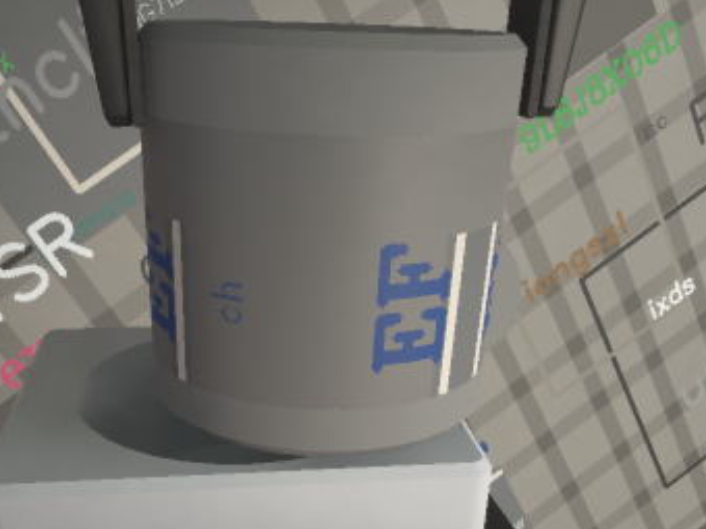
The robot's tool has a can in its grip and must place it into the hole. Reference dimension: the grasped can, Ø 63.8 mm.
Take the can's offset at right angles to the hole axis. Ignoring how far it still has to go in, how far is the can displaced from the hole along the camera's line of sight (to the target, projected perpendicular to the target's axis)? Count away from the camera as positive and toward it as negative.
-3 mm
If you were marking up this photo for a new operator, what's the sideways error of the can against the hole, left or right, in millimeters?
Right, 15 mm
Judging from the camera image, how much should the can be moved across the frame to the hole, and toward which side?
15 mm toward the left
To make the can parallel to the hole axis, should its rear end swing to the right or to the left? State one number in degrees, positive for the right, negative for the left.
-1
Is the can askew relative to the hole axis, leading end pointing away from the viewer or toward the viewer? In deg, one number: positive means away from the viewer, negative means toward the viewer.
-1
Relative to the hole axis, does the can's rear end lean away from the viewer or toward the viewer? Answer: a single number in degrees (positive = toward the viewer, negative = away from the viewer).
-1
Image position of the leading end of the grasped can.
(316, 387)
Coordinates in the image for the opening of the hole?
(241, 385)
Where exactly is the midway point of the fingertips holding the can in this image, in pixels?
(335, 118)
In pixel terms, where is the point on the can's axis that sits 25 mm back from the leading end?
(321, 263)
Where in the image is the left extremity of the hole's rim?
(78, 385)
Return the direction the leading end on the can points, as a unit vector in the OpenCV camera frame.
[-0.03, 0.88, 0.48]
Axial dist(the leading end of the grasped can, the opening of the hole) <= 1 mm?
yes
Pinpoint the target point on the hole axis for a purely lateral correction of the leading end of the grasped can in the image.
(241, 381)
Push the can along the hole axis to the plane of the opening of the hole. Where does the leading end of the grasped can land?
(316, 391)
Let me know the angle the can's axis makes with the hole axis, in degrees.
2
